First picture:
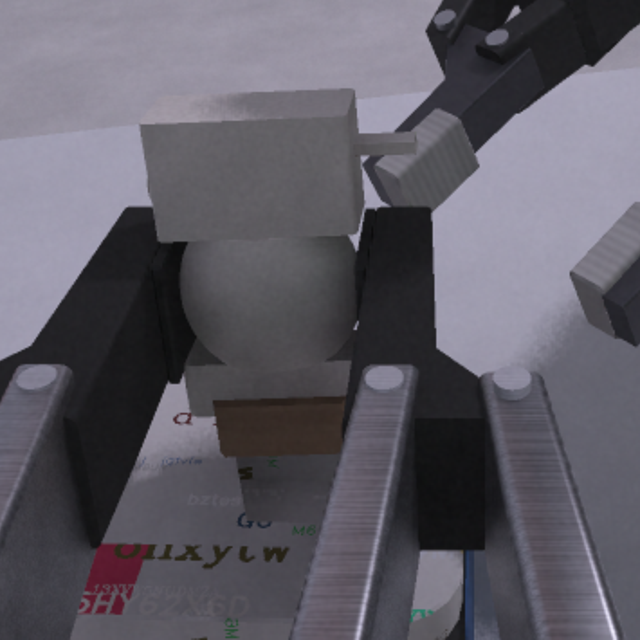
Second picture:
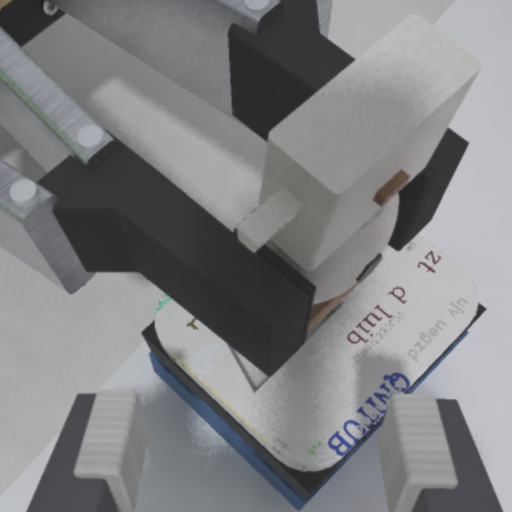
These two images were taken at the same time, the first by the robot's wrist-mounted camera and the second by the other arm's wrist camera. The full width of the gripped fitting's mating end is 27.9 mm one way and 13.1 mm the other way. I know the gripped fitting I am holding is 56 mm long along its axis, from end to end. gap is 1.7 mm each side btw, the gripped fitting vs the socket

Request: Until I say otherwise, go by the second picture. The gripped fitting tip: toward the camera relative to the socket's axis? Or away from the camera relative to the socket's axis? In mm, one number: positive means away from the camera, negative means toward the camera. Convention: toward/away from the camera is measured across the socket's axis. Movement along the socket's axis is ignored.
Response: 2.7

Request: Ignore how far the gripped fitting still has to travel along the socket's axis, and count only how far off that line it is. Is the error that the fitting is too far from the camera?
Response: Yes

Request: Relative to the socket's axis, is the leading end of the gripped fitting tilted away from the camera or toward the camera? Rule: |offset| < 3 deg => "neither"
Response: neither

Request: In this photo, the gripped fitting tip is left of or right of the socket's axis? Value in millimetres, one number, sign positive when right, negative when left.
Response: 5.5

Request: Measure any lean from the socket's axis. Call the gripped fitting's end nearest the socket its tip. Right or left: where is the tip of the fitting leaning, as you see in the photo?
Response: left

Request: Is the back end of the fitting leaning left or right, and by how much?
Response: Right, 6°

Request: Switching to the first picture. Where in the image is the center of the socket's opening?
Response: (324, 486)

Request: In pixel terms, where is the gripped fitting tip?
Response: (290, 431)

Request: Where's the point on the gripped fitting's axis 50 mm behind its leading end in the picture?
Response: (254, 143)

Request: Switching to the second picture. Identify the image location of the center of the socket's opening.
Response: (276, 325)

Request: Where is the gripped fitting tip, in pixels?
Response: (302, 300)

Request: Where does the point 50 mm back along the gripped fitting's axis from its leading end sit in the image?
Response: (364, 134)

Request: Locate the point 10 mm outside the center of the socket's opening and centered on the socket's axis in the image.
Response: (277, 307)

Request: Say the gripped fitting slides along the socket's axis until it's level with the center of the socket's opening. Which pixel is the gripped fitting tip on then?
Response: (299, 317)

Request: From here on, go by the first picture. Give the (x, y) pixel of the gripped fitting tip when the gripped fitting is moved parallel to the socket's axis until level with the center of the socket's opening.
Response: (292, 474)

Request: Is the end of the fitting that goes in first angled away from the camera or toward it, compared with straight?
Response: toward

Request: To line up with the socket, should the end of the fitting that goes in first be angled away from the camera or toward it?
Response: away
